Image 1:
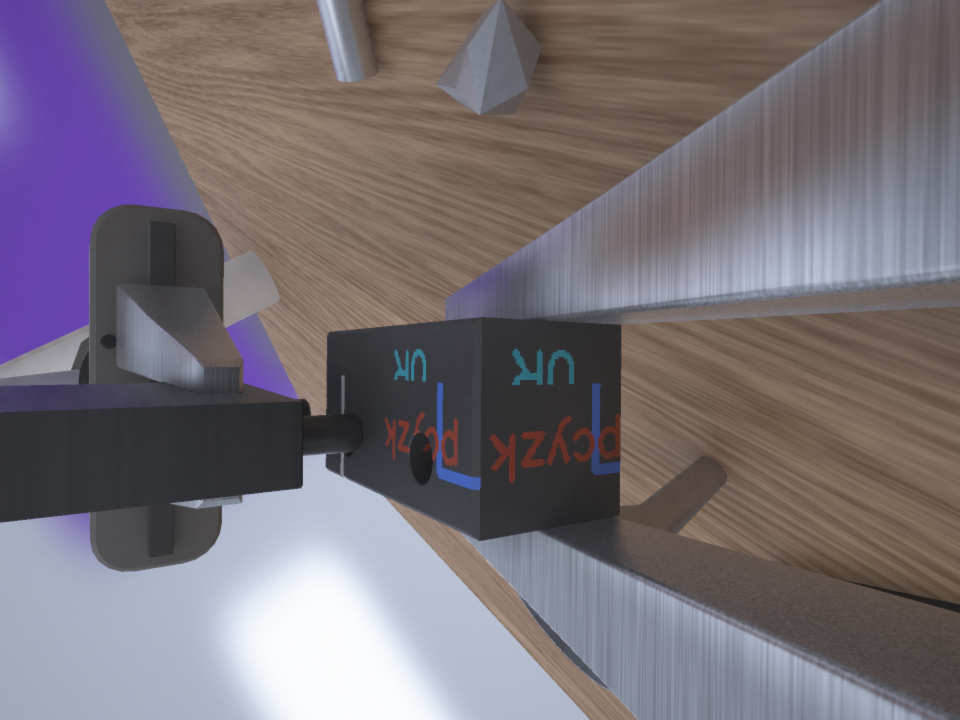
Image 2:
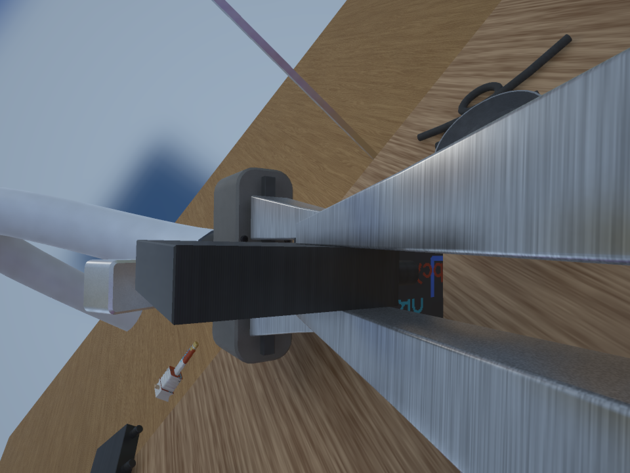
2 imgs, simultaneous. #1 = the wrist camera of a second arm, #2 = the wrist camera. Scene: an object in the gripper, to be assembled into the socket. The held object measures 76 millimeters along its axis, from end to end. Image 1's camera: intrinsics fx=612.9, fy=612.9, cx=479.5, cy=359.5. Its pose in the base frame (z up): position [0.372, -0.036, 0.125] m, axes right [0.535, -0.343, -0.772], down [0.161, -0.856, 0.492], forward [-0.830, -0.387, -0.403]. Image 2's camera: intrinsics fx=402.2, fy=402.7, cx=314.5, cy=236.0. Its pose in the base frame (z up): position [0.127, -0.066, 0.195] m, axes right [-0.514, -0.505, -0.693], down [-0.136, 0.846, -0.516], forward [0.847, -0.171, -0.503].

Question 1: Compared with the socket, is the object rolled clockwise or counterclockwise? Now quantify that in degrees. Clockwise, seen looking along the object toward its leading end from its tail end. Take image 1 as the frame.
2° clockwise
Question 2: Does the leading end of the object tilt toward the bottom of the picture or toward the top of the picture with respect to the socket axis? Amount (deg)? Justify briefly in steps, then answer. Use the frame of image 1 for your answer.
Leading end at [329, 422]
50 mm back along its center line: [74, 436]
If it were straight, that would be at [74, 434]
The difference has a component of 2.3 px toward the bottom of the picture
At about 5.27 px/mm, that's 2.3 / 5.27 = 0.4 mm
Its tail end leans asin(0.4 / 50) = 0° that way
Answer: 0°
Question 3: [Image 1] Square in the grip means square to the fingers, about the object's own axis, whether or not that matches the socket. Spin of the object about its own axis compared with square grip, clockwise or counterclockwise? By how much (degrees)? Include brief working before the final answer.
Across its leading end, its midline runs from [329, 438] to [329, 405]
Square in the fingers, that would run from [329, 438] to [329, 405]
So it's rolled about 0°
Answer: 0°
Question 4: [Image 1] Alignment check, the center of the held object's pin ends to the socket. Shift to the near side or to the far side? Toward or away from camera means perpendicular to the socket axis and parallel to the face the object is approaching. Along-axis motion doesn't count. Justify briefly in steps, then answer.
Image 1: leading end at [329, 422], socket at [379, 445]
Image 2: leading end at [376, 268], socket at [332, 260]
Let g be the gap along the axis, d the offset away from image 1's camera, and s the offset downward in image 1
s ≈ -5.6 mm
In image 1 it looks 11.3 mm out along the axis: 0.92 g + 0.4 d + 0.01 s = 11.3
In image 2 it looks -15.7 mm out along the axis: 0.83 g - 0.55 d + 0.05 s = -15.7
Solving: g = 0.1 mm, d = 28.2 mm
Answer: near side
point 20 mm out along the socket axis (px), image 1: [275, 453]
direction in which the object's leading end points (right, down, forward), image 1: [0.84, 0.00, 0.54]
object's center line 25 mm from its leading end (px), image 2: [316, 269]
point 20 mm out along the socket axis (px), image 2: [289, 260]
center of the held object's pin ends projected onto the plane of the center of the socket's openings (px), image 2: [376, 268]
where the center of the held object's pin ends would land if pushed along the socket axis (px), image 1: [330, 422]
